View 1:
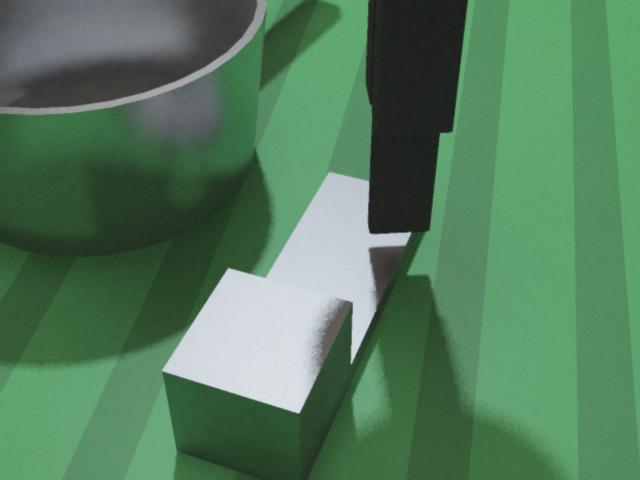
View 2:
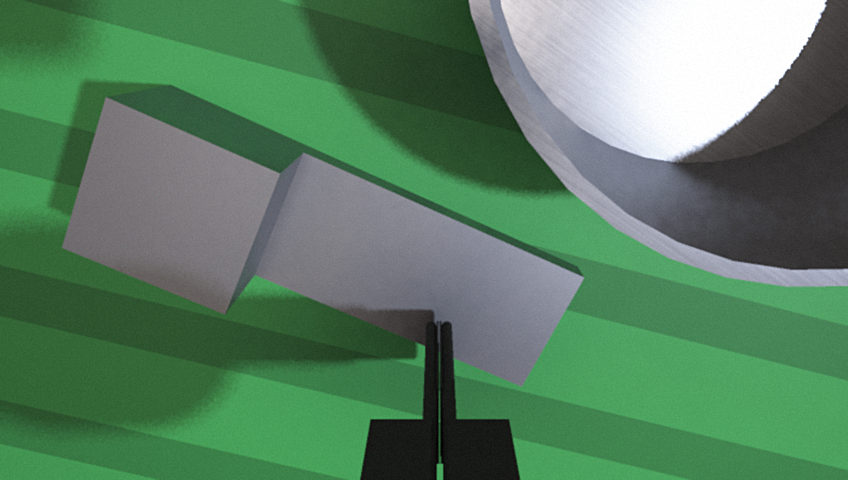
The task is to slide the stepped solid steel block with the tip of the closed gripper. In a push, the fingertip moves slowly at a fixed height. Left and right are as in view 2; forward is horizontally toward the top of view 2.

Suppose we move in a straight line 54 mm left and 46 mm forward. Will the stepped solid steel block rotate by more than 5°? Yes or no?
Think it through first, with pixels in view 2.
The push goes from (439, 354) to (244, 203).
In view 2, it goes mostly left.
The center of mass is at (278, 221). Projected to the push's height, it's at (275, 225).
The push's line passes through the center of mass.
Pushing left, through the center of mass, slides it with almost no turn.
Answer: No

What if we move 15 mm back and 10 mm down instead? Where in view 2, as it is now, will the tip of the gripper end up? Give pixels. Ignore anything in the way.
(438, 380)
